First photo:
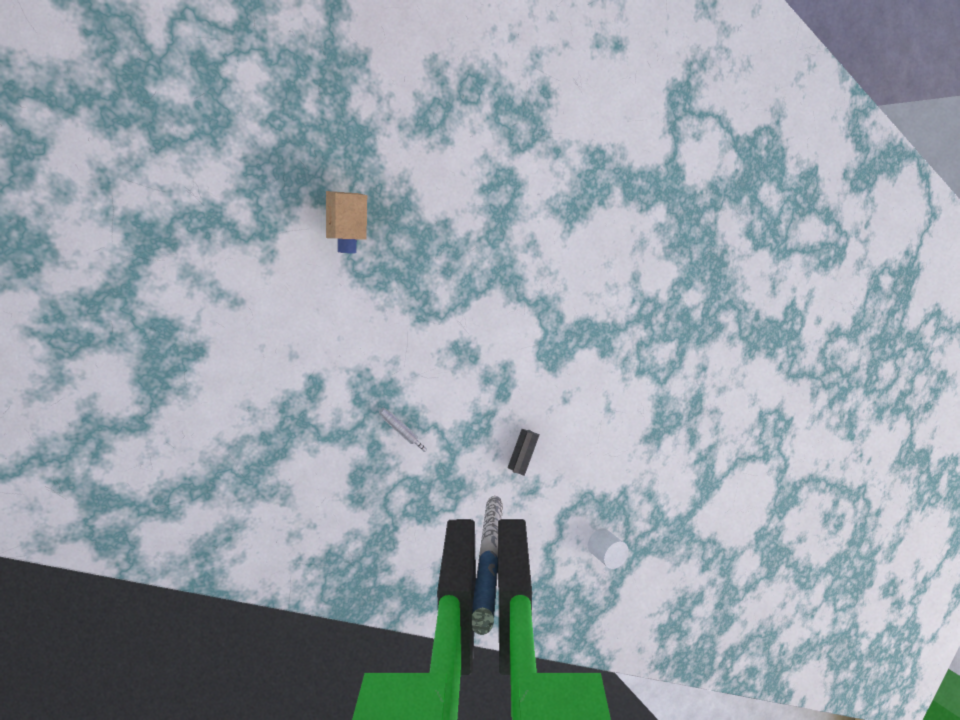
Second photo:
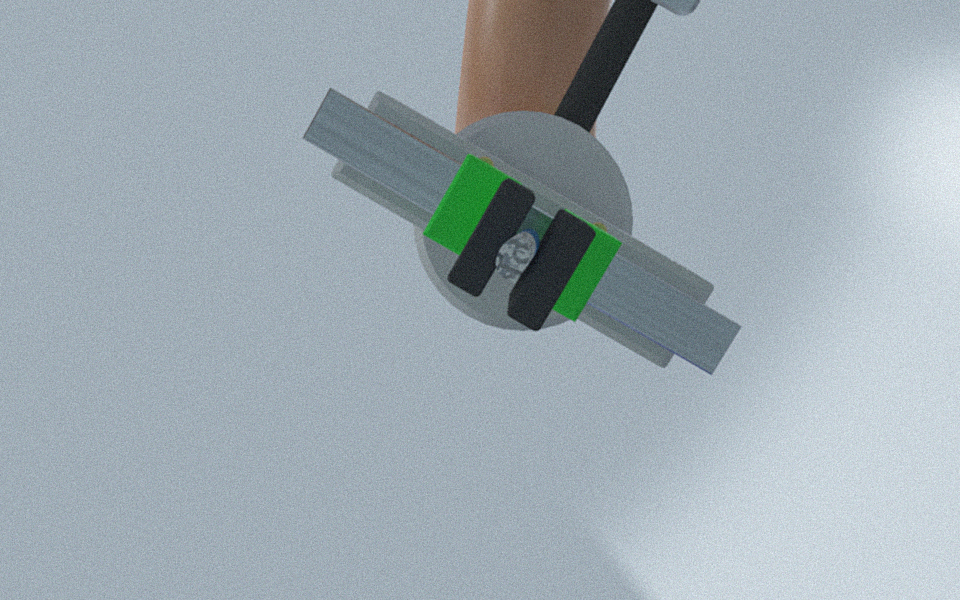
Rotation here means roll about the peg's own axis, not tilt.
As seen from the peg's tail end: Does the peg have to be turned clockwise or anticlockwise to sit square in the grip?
anticlockwise
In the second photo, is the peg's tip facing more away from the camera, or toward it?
toward
